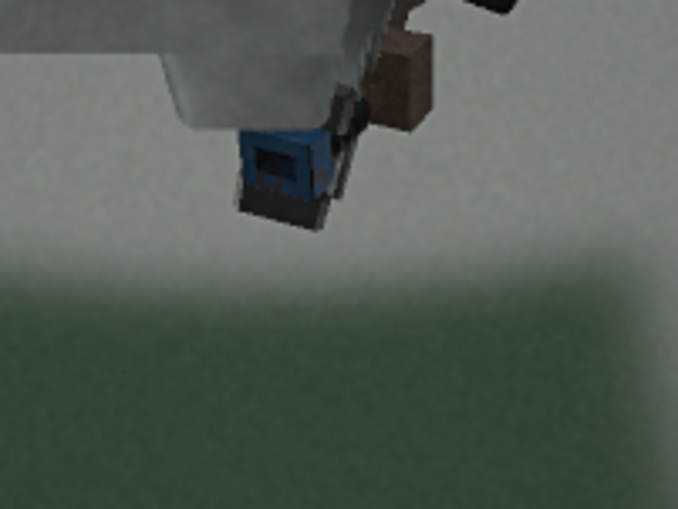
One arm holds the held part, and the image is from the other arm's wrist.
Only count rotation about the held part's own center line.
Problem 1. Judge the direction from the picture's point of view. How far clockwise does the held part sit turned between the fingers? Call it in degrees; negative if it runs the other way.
-16
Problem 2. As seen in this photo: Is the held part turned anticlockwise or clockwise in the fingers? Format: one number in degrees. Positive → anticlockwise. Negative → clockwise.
16
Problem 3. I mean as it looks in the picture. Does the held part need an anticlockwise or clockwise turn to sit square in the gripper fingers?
clockwise
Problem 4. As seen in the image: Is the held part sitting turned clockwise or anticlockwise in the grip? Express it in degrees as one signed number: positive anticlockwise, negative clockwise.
16
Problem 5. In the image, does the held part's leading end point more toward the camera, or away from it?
toward
